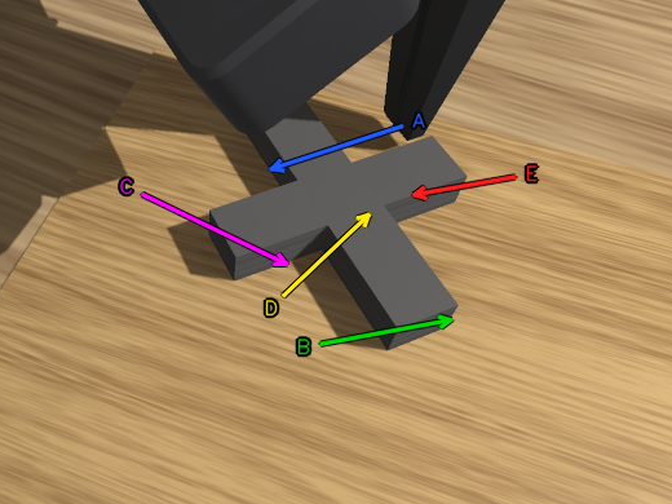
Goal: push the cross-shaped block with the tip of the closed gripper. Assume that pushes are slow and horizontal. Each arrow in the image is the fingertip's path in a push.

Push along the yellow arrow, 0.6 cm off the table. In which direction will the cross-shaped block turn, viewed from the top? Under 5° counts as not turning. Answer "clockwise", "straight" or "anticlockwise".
anticlockwise
